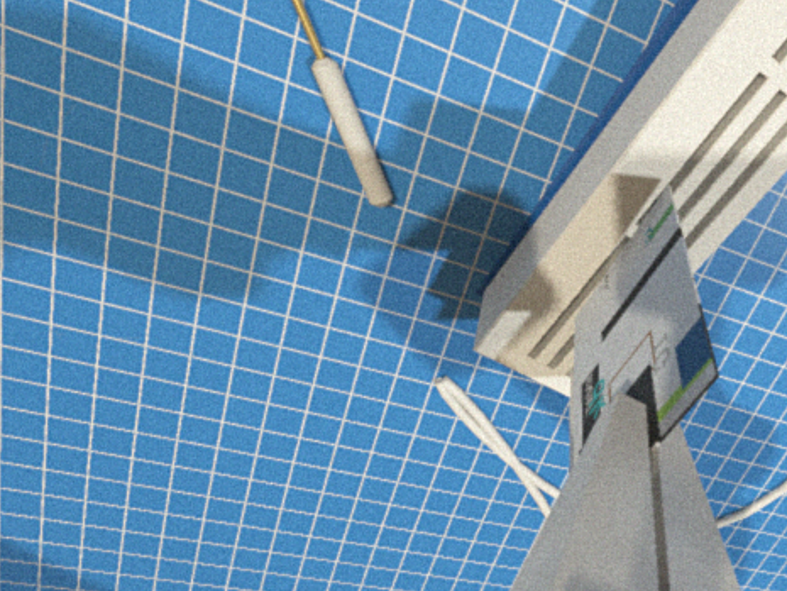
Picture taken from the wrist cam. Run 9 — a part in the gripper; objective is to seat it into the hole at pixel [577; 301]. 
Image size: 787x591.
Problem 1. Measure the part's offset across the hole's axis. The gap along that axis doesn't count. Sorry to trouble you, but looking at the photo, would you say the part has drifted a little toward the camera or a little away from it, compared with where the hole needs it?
toward

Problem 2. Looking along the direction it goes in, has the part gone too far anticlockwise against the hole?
Yes

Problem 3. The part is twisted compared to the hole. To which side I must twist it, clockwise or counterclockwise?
Clockwise

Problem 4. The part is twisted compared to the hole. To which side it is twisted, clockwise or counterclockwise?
Counterclockwise

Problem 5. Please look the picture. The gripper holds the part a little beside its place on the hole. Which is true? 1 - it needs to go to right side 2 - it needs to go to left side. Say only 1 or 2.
2

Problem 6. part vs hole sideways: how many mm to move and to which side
14 mm, left
